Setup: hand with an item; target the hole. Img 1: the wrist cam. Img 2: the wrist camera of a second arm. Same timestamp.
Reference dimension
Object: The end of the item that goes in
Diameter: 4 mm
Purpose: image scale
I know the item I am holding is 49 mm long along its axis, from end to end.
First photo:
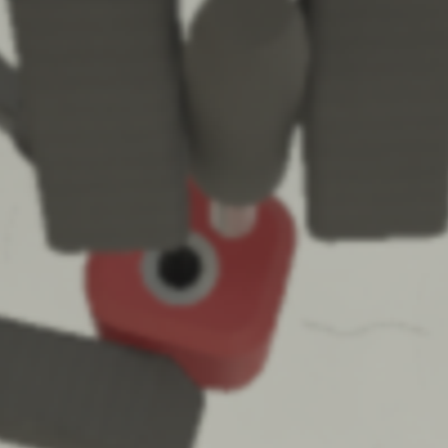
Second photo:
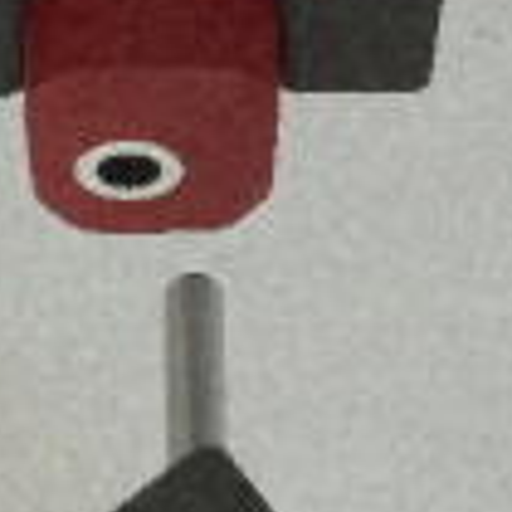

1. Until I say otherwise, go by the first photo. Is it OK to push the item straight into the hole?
Not yet. Shift the item 5 mm to the left and 3 mm toward the bottom of the picture. Then push it straight in.
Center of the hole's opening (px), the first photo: (179, 267)
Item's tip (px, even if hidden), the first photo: (233, 216)
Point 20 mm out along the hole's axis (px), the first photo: (177, 208)
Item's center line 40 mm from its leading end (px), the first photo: (246, 56)
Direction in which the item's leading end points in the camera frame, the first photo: [-0.02, 0.03, 1.00]
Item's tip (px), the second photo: (193, 283)
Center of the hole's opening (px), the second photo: (128, 170)
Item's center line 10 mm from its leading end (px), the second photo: (195, 420)
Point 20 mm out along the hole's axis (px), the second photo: (129, 449)
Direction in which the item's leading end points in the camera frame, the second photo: [0.00, -0.92, 0.39]
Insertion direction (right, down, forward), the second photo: [0.00, -0.92, 0.39]
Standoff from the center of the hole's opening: 6 mm
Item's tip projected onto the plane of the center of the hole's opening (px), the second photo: (192, 200)
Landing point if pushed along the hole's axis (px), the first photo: (231, 234)

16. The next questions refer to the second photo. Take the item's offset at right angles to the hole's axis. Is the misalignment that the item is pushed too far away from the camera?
Yes

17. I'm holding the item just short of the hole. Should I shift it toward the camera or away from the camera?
I should shift it toward the camera.
